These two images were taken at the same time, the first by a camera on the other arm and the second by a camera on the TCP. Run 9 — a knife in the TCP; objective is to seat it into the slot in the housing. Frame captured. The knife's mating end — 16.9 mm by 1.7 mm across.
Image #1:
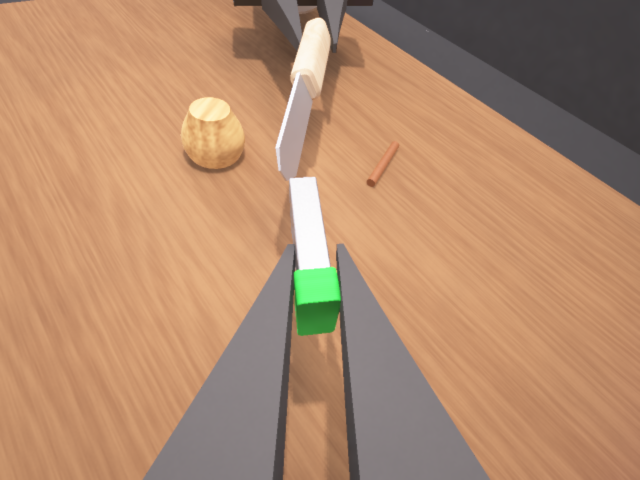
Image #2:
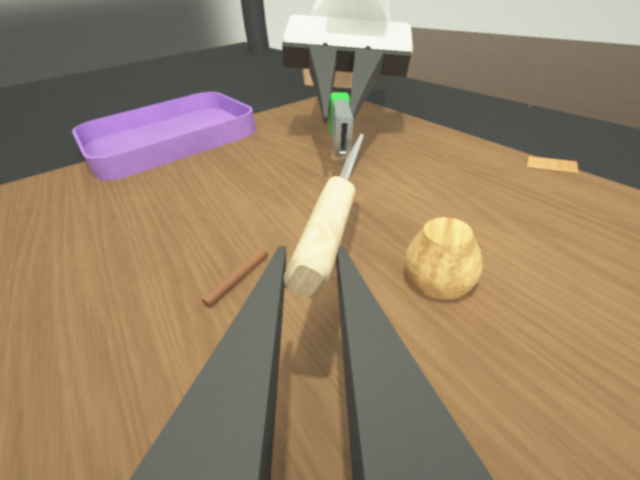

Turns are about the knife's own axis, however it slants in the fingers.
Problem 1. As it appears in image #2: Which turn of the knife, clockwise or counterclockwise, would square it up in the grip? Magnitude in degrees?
24° counterclockwise
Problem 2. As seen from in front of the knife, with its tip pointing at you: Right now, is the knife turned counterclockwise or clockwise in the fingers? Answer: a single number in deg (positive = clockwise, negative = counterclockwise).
-24
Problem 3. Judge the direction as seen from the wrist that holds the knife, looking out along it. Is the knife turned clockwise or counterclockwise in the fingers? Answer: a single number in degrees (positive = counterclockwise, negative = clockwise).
-24
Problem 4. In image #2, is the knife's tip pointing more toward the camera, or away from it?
Away
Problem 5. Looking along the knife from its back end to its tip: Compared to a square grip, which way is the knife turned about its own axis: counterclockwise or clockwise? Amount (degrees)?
24° clockwise
